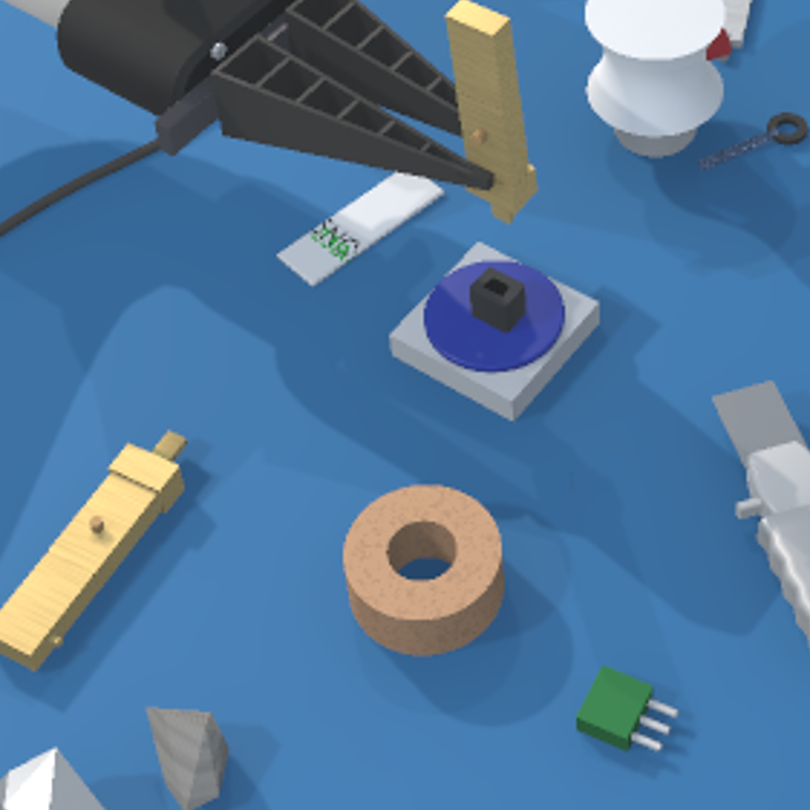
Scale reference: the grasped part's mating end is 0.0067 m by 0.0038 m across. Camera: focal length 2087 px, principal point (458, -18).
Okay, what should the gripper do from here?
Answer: Swing the grasped part's top 3 degrees right, pivoting on its tip. Move the grasped part 3.8 mm left and 4.0 mm towards the camera. Then push it straight in.

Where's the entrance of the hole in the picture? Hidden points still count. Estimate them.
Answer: (497, 286)

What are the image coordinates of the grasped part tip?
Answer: (505, 216)

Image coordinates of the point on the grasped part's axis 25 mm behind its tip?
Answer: (496, 155)

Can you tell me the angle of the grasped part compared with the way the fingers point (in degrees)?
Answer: 89

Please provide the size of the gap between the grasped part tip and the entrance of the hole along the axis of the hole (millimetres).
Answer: 25.2

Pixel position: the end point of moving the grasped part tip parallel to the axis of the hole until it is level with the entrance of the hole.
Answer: (509, 275)

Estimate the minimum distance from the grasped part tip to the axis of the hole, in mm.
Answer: 5.5
